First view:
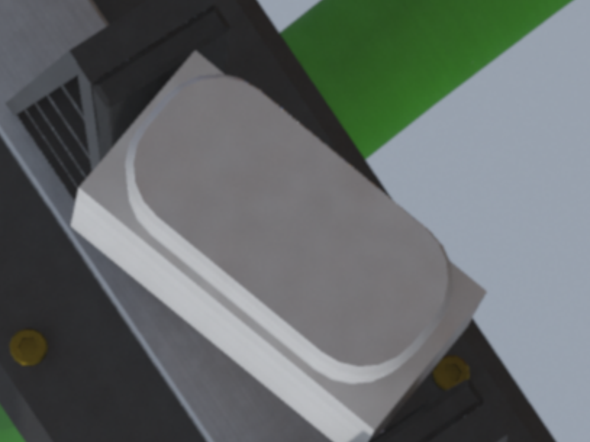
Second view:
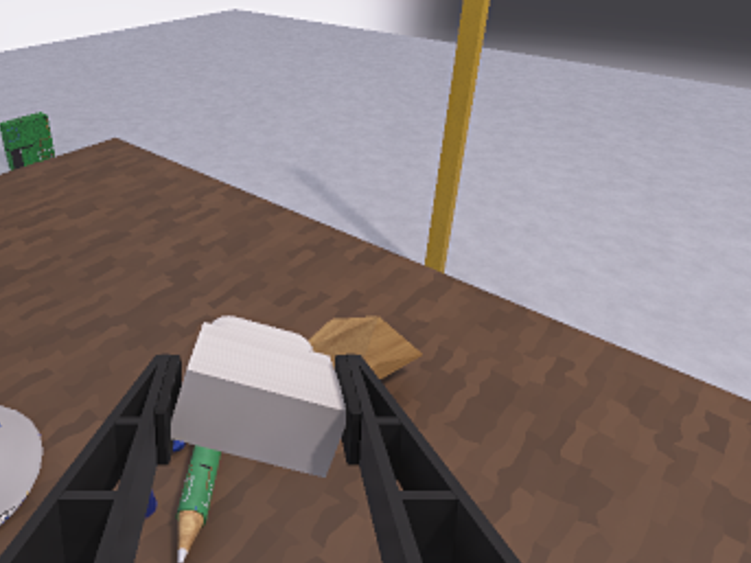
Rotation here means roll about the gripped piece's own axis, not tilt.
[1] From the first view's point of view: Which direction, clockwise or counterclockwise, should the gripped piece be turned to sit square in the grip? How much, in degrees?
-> Clockwise, 17 degrees
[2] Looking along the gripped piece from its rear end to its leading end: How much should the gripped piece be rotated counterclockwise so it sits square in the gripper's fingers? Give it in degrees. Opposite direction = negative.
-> 17
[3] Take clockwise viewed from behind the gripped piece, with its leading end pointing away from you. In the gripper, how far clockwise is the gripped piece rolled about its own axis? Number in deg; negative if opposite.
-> 17
